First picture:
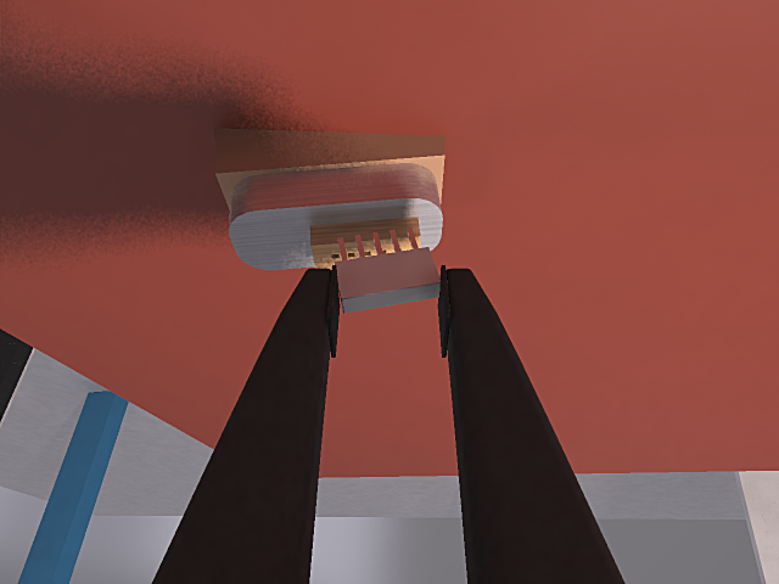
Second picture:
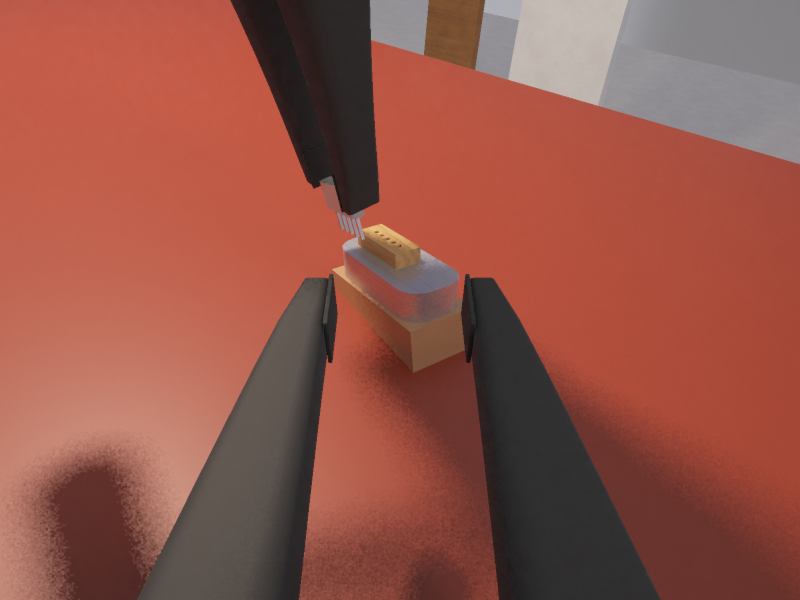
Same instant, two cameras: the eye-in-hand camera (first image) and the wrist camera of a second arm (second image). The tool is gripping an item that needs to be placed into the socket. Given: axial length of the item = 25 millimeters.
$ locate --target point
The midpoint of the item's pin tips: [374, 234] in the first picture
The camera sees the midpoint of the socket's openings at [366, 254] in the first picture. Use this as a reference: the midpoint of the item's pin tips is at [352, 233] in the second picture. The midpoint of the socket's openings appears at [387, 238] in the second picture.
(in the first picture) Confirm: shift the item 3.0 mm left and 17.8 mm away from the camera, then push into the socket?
Not yet. Tilt the item's rear end 6° left and 9° away from the camera, pivoting on its leading end. Then make that move, and push it straight in.
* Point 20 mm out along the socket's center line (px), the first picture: [371, 307]
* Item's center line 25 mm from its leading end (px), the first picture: [391, 297]
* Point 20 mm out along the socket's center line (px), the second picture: [386, 199]
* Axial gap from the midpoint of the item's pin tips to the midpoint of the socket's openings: 6.1 mm
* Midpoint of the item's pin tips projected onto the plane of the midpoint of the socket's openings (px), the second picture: [353, 245]
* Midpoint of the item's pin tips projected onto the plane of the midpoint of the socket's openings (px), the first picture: [373, 218]
